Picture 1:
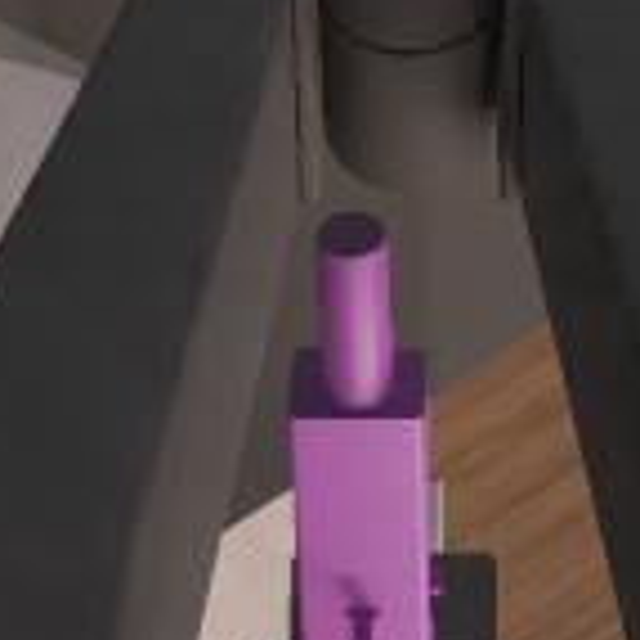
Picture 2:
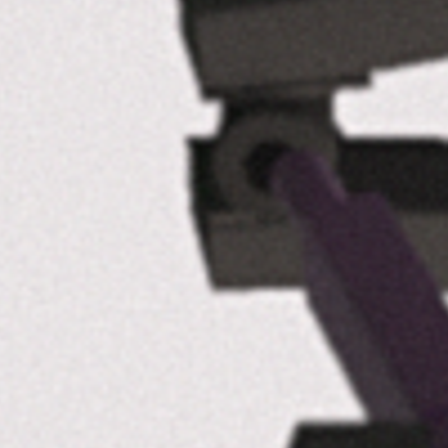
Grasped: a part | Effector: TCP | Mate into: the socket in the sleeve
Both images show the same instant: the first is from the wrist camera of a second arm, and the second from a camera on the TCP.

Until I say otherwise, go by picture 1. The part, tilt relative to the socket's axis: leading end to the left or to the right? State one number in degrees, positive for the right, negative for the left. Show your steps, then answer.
Leading end at [351, 233]
30 mm back along its center line: [363, 518]
If it were straight, that would be at [357, 428]
The difference has a component of 5.2 px to the right
At about 11.71 px/mm, that's 5.2 / 11.71 = 0.4 mm
Its tail end leans asin(0.4 / 30) = 1° that way, so its leading end points to the left
Answer: -1

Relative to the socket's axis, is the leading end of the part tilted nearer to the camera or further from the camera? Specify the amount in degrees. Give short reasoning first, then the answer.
Leading end at [351, 233]
30 mm back along its center line: [363, 518]
If it were straight, that would be at [357, 428]
The difference has a component of 96.1 px nearer to the camera
At about 11.32 px/mm, that's 96.1 / 11.32 = 8.5 mm
Its tail end leans asin(8.5 / 30) = 16° that way, so its leading end points further from the camera
Answer: Further, 16°

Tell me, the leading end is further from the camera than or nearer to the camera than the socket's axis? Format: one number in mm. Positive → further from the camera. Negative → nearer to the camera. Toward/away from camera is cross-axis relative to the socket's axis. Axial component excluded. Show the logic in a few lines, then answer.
Picture 1: leading end at [351, 233], socket at [408, 124]
Picture 2: leading end at [298, 174], socket at [272, 168]
Let g be the gap along the axis, d the offset away from picture 1's camera, and s the offset to the right in picture 1
s ≈ -4.4 mm
In picture 1 it looks 8.2 mm out along the axis: 0.59 g - 0.81 d - 0.02 s = 8.2
In picture 2 it looks 2.5 mm across the axis (right is positive): -1.0 d + 0.07 s = 2.5
Solving: g = 9.9 mm, d = -2.8 mm
Answer: -2.8

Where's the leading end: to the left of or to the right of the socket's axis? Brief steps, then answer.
Leading end at [351, 233], socket at [408, 124]
Gap along the axis ≈ 9.9 mm
Pushed straight in, it lands at [349, 157]
Its miss has a component of 59.5 px to the left
Scale that way ≈ 13.52 px/mm
Offset = 59.5 / 13.52 = 4.4 mm
Answer: Left
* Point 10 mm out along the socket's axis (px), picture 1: [407, 201]
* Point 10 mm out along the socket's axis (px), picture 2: [269, 214]
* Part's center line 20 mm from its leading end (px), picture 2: [358, 277]
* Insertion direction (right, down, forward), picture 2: [-0.05, -0.52, 0.85]
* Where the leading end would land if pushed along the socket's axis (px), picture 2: [300, 129]
